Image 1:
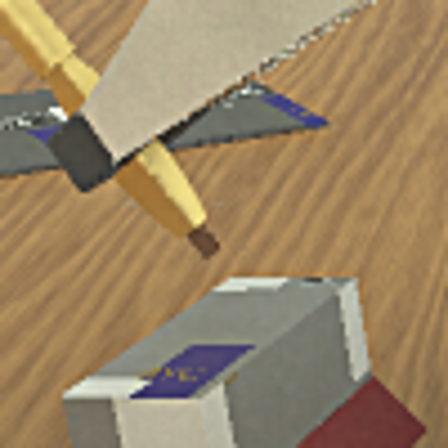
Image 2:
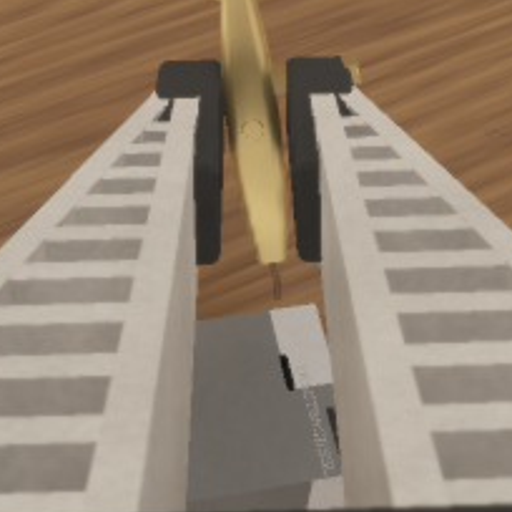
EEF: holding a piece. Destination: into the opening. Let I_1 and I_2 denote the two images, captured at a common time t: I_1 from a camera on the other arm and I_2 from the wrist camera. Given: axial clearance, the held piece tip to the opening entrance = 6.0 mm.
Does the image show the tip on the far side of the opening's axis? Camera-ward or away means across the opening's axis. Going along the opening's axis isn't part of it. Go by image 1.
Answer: Yes

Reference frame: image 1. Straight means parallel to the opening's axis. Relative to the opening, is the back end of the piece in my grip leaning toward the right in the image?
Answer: No

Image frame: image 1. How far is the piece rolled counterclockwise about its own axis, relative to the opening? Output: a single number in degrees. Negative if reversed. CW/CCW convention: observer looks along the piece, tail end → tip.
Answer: -12

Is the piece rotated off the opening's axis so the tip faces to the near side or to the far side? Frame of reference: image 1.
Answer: Near side

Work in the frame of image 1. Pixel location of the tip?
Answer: (214, 253)

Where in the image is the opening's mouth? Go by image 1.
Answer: (260, 290)

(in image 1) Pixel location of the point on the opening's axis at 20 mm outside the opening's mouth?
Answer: (238, 164)

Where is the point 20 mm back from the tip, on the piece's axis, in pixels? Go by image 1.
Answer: (131, 153)

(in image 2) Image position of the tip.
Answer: (277, 291)

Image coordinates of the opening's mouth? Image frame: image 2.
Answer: (287, 372)

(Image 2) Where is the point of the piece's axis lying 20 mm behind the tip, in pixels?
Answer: (255, 133)

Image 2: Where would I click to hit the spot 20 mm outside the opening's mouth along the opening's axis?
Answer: (305, 270)

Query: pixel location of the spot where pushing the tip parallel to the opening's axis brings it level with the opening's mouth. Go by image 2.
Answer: (272, 320)

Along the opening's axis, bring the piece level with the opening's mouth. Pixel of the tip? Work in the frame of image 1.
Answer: (221, 290)
